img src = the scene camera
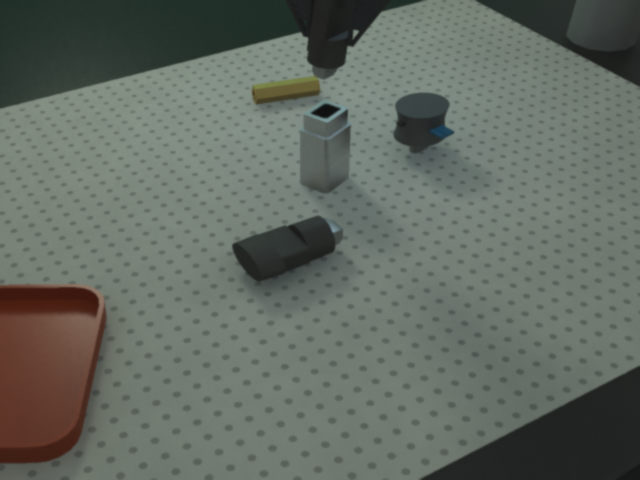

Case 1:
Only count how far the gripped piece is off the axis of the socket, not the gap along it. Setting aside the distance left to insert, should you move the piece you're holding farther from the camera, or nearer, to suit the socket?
Farther
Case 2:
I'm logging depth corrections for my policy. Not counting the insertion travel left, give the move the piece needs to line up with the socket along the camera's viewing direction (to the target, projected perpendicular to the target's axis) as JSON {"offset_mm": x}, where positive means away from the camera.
{"offset_mm": 2.0}
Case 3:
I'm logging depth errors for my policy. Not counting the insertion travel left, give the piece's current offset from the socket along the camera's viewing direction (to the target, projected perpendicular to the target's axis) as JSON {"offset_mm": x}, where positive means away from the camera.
{"offset_mm": -2.0}
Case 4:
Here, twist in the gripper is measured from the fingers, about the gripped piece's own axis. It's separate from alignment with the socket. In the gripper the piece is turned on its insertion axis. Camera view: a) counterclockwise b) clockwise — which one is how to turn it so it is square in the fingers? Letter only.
a
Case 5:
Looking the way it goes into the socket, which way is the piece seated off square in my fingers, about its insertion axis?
Clockwise
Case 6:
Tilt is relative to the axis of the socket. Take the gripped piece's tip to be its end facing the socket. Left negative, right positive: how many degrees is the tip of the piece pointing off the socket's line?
-6.6°
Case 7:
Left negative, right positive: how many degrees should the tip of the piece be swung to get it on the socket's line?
6.6°
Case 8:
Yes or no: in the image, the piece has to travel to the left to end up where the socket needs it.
No
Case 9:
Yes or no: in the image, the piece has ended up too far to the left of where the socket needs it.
Yes
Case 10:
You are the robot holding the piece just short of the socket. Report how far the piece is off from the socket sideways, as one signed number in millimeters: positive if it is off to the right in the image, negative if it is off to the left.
-1.4 mm
